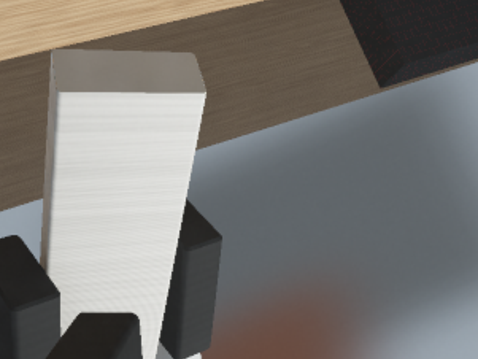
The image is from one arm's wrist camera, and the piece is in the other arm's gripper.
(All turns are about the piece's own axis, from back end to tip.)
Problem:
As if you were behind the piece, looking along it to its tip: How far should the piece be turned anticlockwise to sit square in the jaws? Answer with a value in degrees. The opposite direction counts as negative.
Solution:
-19
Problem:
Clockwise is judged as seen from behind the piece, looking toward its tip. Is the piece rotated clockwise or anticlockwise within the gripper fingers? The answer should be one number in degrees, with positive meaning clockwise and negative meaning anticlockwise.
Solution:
-19
